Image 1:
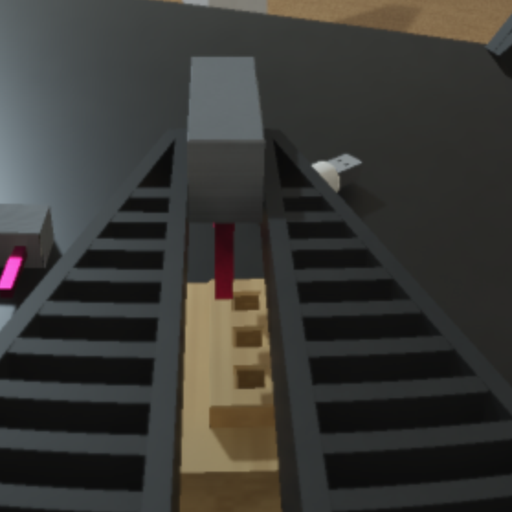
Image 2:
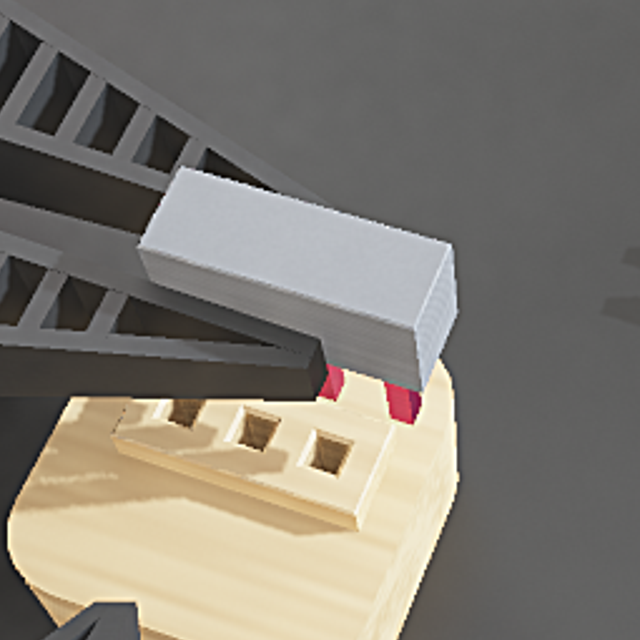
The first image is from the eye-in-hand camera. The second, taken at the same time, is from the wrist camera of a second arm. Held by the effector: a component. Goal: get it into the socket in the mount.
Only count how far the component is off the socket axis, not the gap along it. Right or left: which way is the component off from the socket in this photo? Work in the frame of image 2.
It's off to the right.
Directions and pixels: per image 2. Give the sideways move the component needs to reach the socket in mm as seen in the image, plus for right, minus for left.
-13 mm
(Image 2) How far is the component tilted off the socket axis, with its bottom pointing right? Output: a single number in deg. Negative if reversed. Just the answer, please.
1
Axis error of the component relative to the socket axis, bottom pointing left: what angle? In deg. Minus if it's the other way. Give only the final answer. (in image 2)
-1
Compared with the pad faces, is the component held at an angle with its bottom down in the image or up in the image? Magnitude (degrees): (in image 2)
0°
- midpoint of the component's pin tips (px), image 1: (223, 258)
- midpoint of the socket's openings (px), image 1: (249, 336)
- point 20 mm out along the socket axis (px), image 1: (249, 258)
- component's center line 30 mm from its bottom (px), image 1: (224, 131)
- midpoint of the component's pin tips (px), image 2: (329, 387)
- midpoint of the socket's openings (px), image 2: (253, 429)
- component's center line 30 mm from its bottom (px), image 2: (302, 278)
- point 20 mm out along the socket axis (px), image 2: (233, 364)
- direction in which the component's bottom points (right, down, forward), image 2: [0.02, 0.42, 0.91]
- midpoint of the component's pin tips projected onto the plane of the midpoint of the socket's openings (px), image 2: (337, 425)
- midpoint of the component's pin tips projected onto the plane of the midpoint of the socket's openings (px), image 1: (223, 301)
